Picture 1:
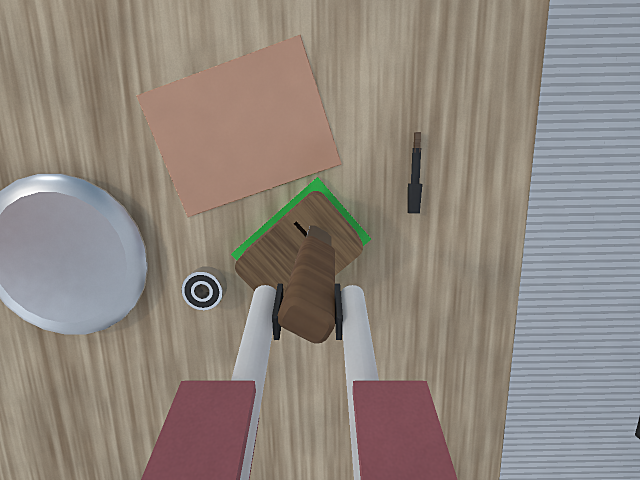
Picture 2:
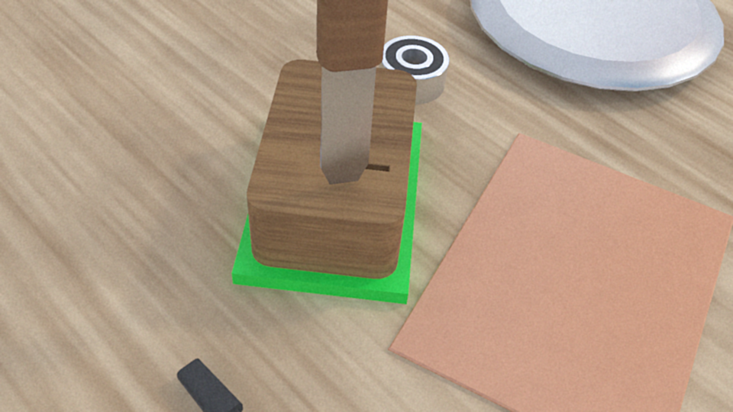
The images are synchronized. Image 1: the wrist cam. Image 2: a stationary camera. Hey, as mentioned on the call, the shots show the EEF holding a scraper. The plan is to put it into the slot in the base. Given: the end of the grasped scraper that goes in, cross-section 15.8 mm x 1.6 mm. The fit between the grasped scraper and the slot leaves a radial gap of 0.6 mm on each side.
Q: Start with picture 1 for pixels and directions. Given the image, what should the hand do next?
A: Tilt the scraper's back end 2° right and 3° up in the image, pivoting on its tip. Twist it 20° clockwise, as seen from its back end. Move the scraper 11 mm left and 2 mm down in the image. Then push it straight in.
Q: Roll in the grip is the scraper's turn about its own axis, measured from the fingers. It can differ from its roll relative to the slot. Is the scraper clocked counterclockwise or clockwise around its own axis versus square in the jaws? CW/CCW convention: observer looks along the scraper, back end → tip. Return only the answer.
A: Clockwise
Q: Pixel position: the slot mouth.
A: [303, 232]
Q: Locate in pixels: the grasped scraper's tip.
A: [320, 229]
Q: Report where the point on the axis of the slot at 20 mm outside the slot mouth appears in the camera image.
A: [302, 238]
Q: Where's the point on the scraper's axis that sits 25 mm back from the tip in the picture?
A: [319, 239]
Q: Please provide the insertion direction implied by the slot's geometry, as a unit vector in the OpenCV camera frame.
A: [0.00, -0.22, 0.98]
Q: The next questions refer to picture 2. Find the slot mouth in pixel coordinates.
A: [364, 165]
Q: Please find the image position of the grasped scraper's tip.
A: [343, 182]
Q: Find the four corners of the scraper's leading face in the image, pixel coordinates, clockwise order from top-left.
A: [329, 183], [357, 179], [358, 181], [329, 184]
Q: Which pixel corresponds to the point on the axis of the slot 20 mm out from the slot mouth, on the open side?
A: [368, 122]
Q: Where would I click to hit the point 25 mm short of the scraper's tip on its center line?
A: [346, 123]
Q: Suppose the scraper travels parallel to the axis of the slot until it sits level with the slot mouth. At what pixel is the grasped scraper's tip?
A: [343, 184]
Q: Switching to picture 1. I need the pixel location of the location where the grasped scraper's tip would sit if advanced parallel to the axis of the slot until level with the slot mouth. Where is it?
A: [320, 229]
